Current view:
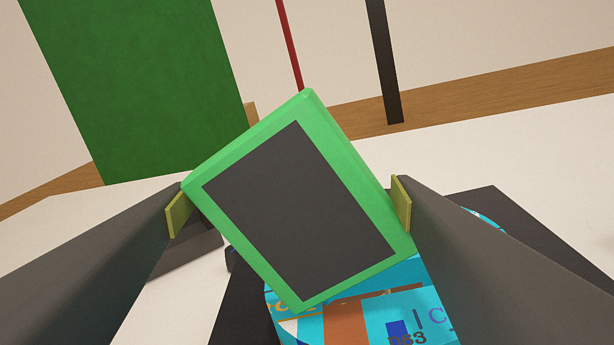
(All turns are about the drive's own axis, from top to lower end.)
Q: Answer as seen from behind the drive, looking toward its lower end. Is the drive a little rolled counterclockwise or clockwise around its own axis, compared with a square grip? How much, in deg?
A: 6° clockwise

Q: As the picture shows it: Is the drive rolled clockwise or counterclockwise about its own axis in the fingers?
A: clockwise
